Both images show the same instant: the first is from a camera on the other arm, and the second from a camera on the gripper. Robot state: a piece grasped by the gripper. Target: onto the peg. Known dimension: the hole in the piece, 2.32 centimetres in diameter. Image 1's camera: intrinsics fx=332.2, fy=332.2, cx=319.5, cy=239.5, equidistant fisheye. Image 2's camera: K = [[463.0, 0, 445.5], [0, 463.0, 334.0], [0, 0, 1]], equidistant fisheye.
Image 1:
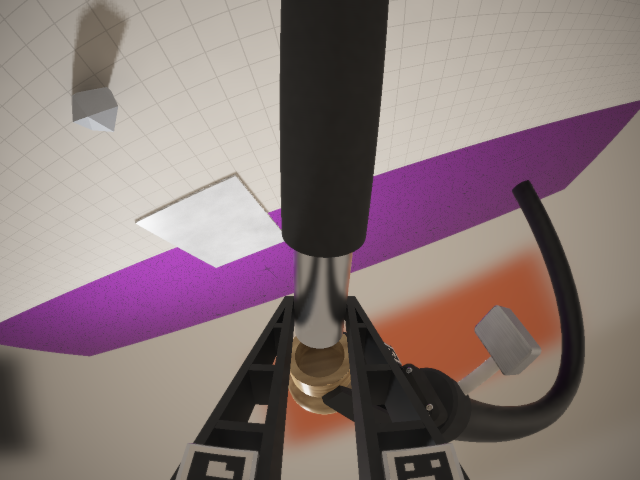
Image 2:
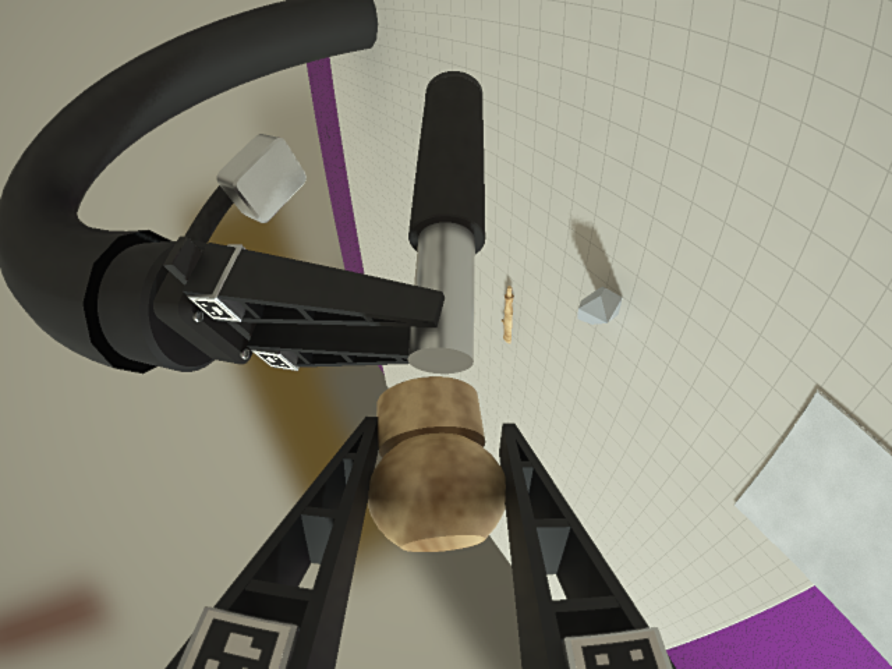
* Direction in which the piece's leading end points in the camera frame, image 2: [-0.11, -0.80, 0.59]
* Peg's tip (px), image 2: [440, 361]
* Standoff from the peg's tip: 14 mm
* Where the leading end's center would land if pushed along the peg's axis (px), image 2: [429, 361]
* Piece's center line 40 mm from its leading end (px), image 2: [441, 526]
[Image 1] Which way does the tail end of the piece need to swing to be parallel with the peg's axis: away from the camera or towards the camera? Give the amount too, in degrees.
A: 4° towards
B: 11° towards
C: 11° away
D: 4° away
B
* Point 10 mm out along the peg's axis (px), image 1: [318, 343]
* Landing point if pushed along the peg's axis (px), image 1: [320, 335]
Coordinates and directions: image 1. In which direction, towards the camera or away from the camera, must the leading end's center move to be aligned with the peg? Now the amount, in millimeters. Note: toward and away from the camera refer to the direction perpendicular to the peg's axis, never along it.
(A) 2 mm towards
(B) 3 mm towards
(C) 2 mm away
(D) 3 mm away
D
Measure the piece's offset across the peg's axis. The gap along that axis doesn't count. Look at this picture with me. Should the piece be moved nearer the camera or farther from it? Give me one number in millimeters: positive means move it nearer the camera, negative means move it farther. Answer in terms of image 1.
-3 mm
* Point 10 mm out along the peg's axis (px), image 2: [439, 390]
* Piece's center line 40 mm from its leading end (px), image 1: [325, 384]
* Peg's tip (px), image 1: [319, 329]
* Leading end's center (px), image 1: [319, 354]
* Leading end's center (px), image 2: [427, 402]
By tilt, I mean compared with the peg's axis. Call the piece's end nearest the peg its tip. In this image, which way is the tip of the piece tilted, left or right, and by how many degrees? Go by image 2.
Left, 8 degrees
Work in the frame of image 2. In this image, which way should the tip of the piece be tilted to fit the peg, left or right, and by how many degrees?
Right, 8 degrees
